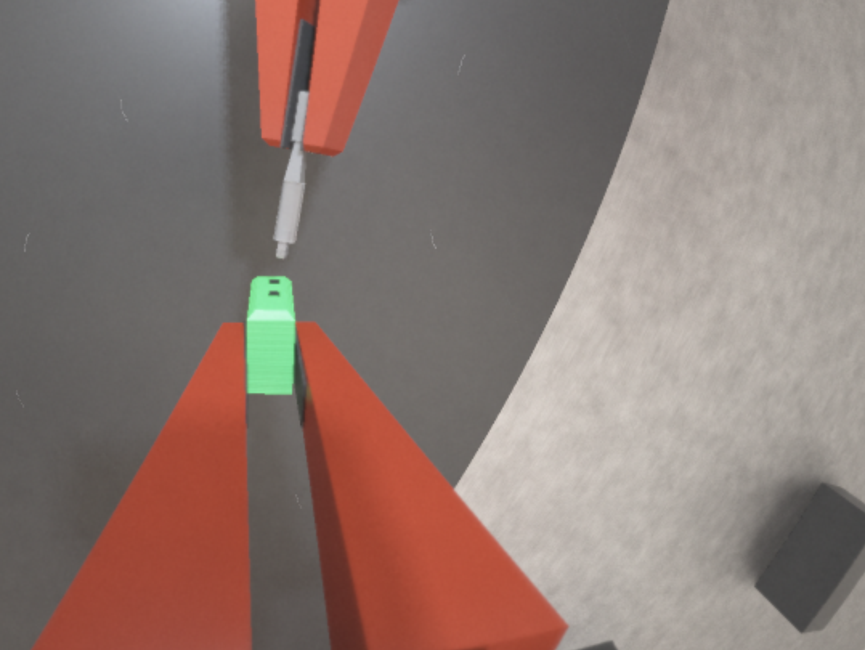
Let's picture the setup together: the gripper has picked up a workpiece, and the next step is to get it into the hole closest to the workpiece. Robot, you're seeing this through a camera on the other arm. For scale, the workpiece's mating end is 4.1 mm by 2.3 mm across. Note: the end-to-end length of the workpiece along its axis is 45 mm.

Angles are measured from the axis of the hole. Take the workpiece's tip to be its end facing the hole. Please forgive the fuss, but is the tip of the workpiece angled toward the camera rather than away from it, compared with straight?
Yes
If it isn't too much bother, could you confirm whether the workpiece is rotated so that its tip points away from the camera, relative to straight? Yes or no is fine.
No
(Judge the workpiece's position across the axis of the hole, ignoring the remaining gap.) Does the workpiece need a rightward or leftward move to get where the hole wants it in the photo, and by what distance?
Leftward, 1.7 mm
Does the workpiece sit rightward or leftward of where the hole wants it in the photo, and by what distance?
Rightward, 1.7 mm
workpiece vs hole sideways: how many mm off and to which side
1.7 mm, right
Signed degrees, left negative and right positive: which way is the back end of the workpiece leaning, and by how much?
+9°
